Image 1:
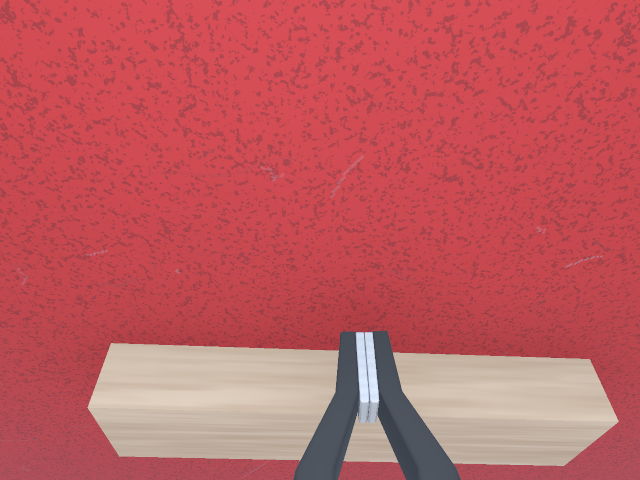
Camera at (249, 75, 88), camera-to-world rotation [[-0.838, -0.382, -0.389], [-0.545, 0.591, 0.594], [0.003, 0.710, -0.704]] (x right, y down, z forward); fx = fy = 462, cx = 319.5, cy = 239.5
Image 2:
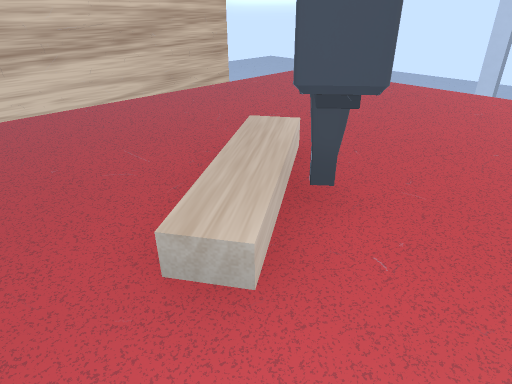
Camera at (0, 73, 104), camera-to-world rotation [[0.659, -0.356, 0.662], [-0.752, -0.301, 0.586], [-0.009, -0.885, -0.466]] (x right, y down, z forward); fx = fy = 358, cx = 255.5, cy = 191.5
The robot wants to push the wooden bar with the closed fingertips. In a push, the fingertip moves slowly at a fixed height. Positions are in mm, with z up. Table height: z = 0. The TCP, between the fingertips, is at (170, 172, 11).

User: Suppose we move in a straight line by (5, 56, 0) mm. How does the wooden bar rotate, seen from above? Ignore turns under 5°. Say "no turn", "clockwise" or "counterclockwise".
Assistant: counterclockwise

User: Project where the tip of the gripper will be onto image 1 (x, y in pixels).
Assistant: (263, 407)

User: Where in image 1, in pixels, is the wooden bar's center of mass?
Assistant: (351, 408)
